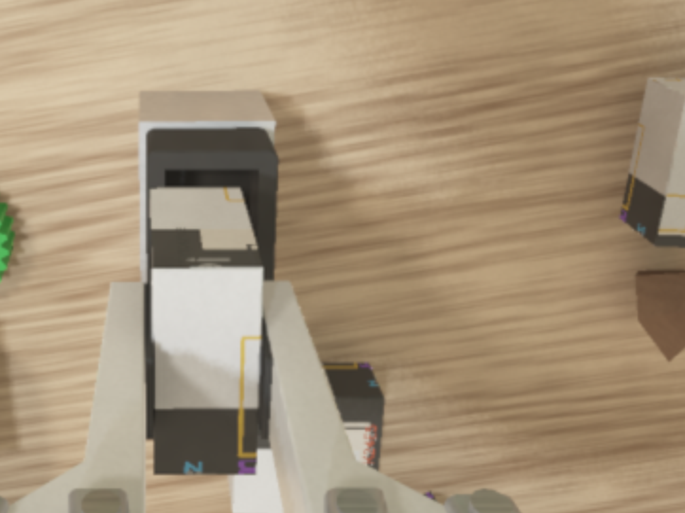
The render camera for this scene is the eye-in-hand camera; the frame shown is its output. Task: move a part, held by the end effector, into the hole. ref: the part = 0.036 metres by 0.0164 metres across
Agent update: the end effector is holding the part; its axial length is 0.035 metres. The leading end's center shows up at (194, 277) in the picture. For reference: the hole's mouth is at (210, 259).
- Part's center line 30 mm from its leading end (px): (204, 360)
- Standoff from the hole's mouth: 10.3 mm
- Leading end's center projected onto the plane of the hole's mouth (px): (191, 254)
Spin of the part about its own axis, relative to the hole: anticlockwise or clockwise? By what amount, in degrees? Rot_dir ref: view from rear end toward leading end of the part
0 deg
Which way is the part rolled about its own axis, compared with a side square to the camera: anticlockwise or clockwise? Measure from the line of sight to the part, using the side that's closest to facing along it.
Clockwise
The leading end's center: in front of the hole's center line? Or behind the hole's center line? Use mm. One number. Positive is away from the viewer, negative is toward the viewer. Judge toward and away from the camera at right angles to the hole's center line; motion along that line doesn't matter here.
-1.5
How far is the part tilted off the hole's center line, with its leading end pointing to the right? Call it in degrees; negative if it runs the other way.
0
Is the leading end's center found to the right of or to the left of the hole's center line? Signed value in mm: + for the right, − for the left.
-3.7
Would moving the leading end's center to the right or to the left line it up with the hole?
Right
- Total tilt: 0 deg
